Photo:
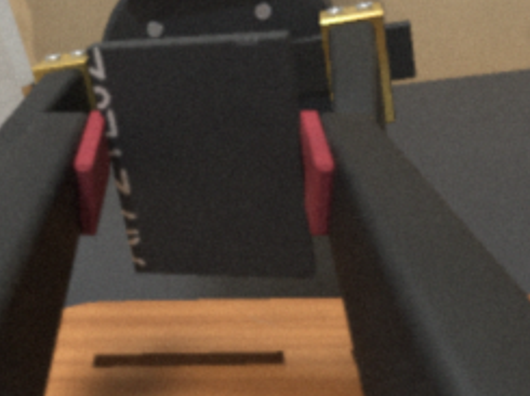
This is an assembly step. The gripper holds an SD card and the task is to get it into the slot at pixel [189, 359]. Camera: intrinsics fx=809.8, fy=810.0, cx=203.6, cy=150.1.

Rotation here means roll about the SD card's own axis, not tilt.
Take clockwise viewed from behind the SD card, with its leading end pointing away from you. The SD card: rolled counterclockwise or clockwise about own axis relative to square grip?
clockwise
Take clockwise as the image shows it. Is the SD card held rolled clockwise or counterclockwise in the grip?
clockwise
